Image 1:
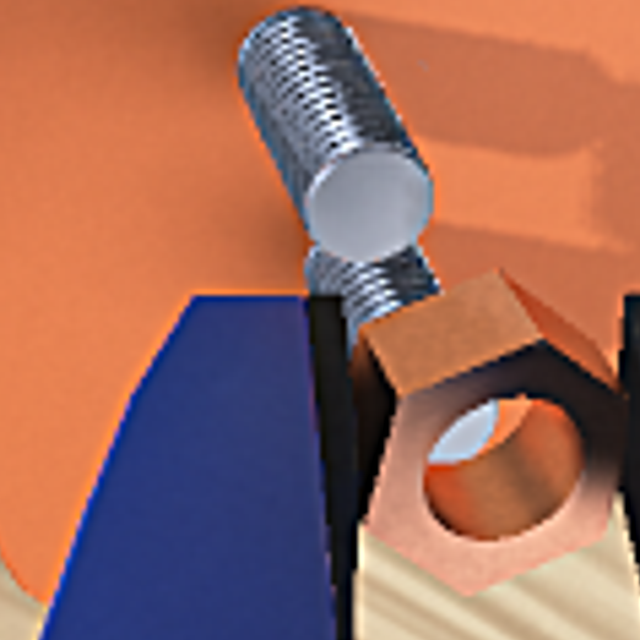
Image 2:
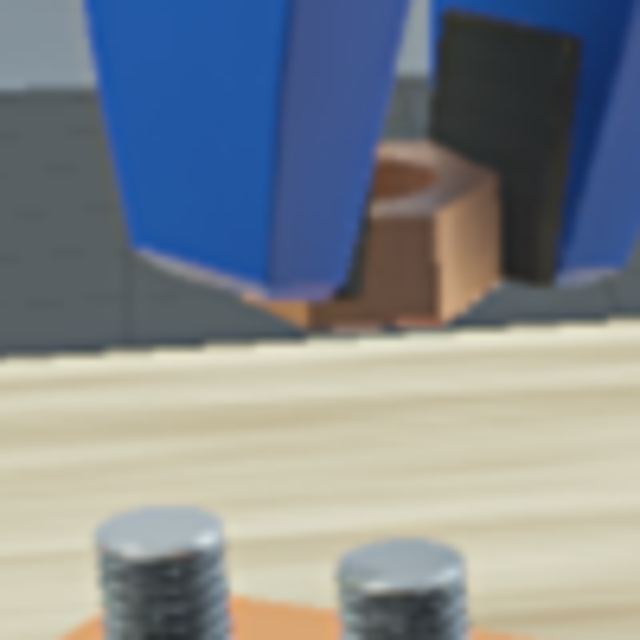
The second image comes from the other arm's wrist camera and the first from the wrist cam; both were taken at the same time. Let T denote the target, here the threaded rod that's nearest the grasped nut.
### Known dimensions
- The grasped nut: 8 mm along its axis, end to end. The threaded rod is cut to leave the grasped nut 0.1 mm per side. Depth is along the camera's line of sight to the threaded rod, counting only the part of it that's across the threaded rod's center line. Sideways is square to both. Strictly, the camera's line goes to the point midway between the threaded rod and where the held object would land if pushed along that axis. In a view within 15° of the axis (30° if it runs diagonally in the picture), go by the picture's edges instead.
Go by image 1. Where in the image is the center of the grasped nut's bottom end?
[458, 393]
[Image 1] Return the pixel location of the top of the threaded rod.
[370, 207]
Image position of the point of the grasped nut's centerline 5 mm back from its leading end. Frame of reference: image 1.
[484, 437]
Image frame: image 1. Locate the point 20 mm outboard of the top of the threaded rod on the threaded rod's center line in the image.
[453, 368]
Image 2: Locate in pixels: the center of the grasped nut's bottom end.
[371, 290]
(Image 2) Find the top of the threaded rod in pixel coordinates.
[400, 560]
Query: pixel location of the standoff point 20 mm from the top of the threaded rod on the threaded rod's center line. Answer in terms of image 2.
[385, 306]
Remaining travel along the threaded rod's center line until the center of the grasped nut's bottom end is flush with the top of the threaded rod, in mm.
21.0 mm
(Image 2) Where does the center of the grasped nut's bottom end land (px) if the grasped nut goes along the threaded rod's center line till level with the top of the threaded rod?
[387, 557]
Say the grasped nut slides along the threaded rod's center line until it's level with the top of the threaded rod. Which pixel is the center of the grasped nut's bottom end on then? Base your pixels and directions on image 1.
[371, 222]
